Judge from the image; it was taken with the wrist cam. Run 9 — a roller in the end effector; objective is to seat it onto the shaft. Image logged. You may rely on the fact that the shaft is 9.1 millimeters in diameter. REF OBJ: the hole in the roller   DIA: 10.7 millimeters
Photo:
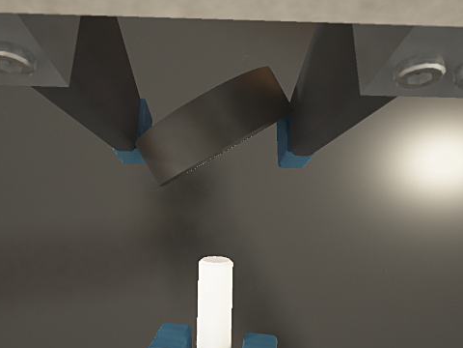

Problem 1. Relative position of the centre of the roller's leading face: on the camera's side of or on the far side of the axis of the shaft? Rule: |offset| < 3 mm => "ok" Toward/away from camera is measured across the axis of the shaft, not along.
Far side
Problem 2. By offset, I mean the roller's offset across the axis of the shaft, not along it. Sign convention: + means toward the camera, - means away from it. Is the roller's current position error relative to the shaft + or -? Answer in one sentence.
The error is -.
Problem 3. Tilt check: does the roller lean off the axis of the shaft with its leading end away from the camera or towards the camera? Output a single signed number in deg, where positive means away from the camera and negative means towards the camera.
3
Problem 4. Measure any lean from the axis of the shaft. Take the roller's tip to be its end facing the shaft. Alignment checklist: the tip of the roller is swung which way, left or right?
right
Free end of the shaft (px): (215, 259)
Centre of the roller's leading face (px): (227, 150)
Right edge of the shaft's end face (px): (230, 259)
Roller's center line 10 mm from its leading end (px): (210, 121)
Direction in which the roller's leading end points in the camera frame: [0.49, 0.87, 0.01]
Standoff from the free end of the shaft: 30 mm
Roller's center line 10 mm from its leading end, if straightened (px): (227, 116)
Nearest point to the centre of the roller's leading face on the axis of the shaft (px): (218, 147)
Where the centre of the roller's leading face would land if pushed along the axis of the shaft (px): (224, 251)
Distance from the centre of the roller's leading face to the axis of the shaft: 10 mm
